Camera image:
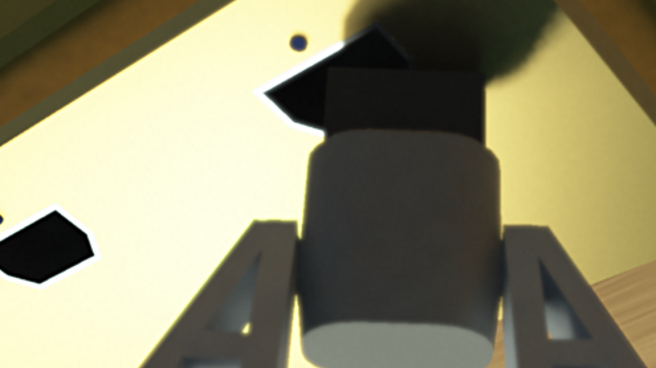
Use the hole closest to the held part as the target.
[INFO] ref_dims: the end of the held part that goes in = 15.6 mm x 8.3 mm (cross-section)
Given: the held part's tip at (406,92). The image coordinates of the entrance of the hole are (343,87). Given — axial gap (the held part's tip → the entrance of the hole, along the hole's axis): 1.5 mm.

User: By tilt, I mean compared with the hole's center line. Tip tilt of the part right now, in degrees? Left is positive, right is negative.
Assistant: +7°
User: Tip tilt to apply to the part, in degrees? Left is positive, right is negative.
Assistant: -7°
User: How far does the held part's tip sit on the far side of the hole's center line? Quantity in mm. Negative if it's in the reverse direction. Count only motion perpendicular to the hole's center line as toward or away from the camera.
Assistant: -2.4
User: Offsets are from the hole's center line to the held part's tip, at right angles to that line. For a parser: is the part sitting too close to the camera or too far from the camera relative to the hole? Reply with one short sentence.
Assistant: It is too close to the camera.
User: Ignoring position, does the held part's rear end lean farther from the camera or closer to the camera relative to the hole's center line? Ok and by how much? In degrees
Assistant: 13 degrees farther
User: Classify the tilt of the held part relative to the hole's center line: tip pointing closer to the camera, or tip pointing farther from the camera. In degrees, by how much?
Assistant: 13 degrees closer
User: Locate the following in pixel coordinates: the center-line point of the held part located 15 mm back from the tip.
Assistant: (401,220)
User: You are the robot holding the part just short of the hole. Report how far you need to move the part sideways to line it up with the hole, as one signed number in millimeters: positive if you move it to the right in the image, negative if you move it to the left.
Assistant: -6.5 mm
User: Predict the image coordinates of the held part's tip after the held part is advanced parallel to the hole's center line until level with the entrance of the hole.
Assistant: (408,83)
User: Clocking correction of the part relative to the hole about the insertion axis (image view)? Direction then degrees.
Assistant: CCW 40 deg
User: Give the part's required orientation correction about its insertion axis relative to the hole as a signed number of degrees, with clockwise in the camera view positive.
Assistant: -40°
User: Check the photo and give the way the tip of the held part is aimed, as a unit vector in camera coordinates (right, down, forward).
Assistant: [0.02, -0.85, 0.53]
